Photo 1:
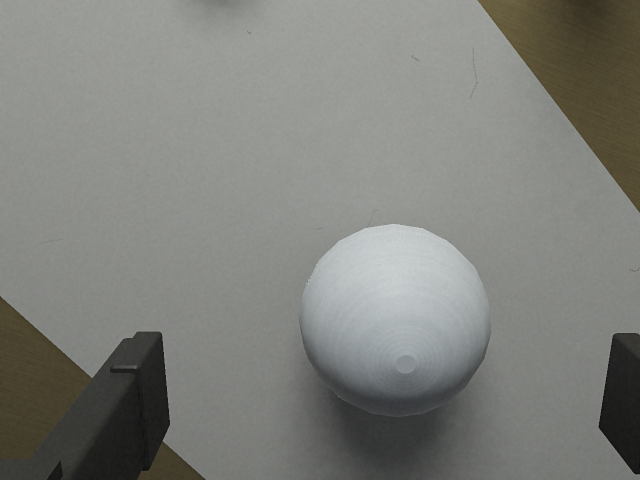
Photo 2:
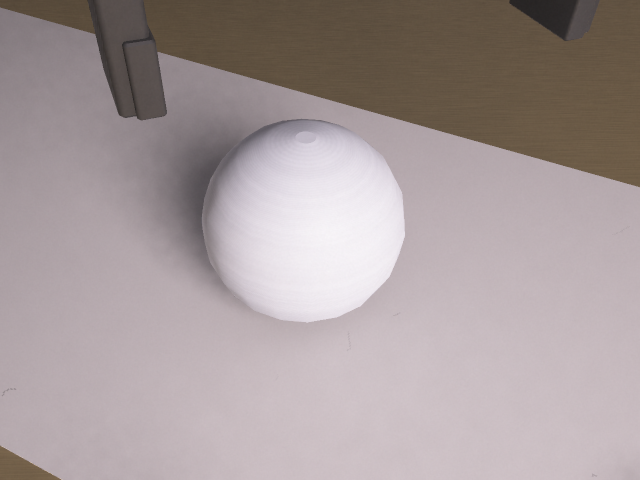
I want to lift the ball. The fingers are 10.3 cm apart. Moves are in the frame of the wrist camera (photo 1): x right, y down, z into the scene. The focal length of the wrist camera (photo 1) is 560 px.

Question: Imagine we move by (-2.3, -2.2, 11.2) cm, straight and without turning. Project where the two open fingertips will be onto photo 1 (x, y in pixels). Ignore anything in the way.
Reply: (184, 265) and (420, 265)

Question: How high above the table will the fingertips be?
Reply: -1.6 cm

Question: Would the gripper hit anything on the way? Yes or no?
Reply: Yes
